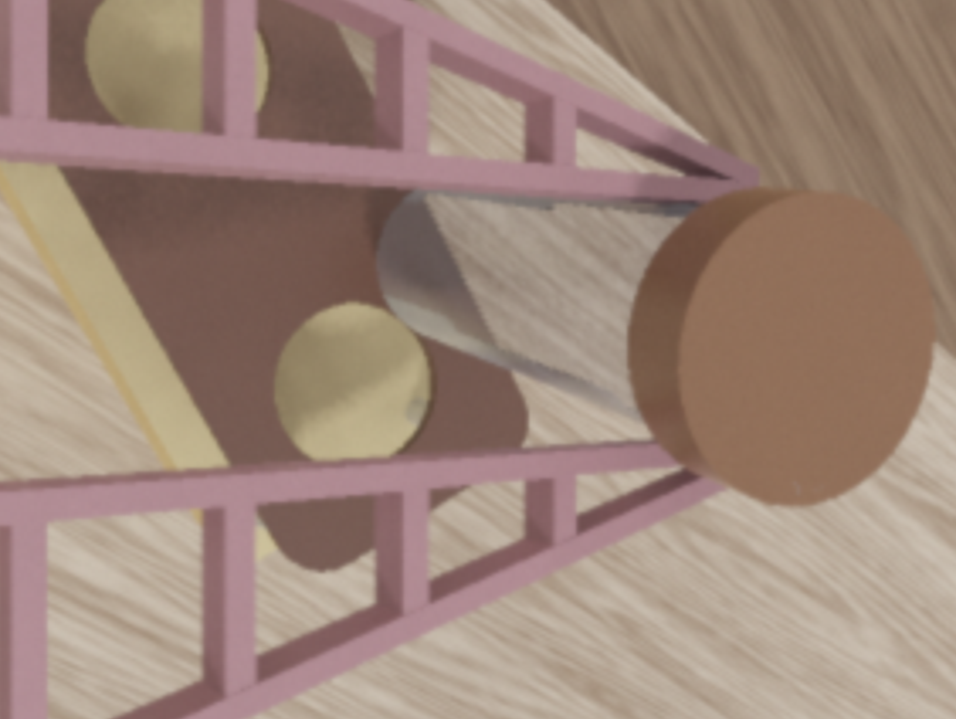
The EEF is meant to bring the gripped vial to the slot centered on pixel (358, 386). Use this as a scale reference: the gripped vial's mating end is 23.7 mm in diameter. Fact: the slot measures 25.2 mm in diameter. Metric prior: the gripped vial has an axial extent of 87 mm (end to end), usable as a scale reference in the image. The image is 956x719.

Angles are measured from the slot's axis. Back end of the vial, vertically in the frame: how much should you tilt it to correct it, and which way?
8°, up
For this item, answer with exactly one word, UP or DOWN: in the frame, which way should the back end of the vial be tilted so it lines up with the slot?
UP
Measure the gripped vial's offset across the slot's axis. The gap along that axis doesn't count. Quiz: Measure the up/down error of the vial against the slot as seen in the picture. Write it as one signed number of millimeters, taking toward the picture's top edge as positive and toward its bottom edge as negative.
+19.0 mm
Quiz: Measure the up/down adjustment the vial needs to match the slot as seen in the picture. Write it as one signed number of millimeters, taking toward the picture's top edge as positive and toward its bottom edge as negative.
-19.0 mm
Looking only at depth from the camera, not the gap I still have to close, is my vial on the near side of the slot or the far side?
It's on the far side.
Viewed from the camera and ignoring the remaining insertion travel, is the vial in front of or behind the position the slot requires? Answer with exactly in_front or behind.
behind
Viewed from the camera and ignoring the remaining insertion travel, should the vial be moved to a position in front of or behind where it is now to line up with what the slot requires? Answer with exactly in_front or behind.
in_front
